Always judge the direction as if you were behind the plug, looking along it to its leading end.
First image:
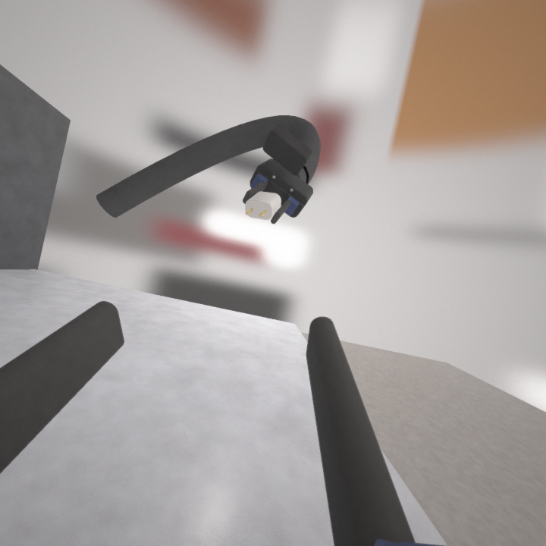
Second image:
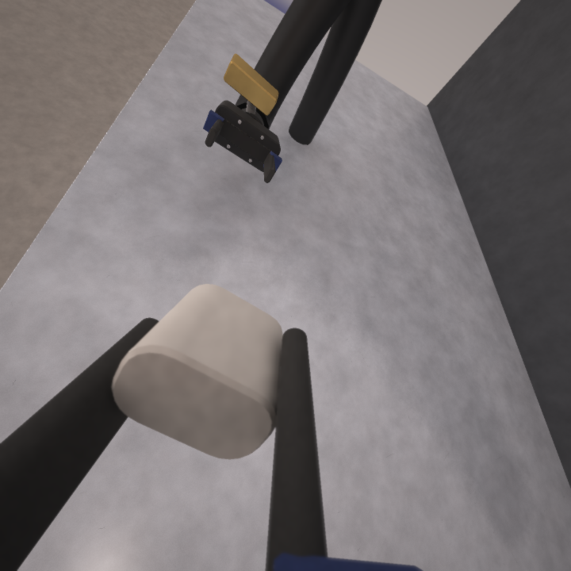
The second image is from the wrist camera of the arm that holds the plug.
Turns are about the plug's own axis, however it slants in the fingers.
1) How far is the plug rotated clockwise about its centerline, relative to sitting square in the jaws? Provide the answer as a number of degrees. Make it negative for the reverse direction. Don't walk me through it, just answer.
+29

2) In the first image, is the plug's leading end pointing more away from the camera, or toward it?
toward
